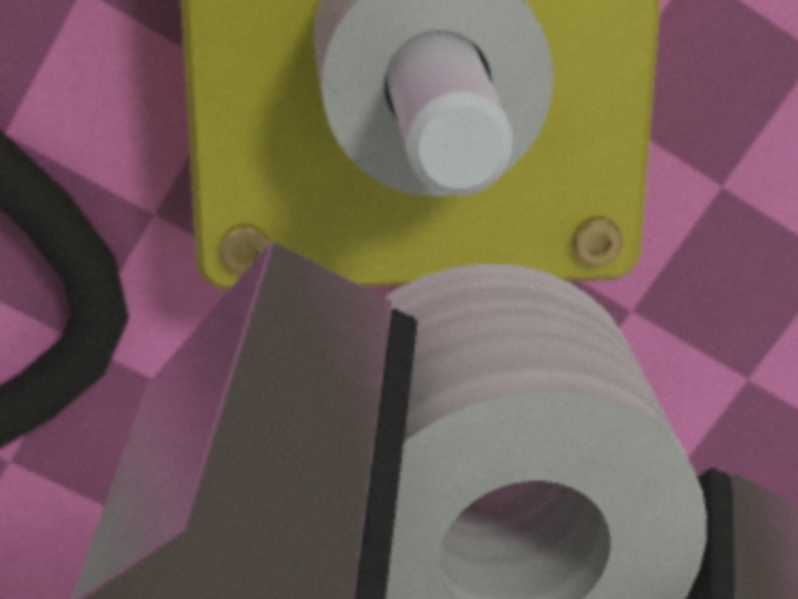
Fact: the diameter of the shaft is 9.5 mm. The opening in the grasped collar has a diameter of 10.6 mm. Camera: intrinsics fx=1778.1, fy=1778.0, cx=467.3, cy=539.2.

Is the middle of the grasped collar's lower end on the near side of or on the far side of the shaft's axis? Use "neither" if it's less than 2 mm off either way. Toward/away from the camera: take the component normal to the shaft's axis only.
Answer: Far side

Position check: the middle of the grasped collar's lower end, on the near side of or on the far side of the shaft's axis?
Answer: Far side
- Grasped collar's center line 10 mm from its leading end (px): (503, 492)
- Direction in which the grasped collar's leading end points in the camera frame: [-0.17, -0.56, 0.81]
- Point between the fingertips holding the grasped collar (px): (495, 454)
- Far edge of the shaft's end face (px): (473, 186)

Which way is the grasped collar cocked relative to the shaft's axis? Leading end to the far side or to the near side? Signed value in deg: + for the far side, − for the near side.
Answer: -4.3
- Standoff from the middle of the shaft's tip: 44 mm
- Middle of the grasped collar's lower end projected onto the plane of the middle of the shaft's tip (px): (413, 191)
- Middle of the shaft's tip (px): (461, 147)
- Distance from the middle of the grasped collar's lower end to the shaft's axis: 6 mm
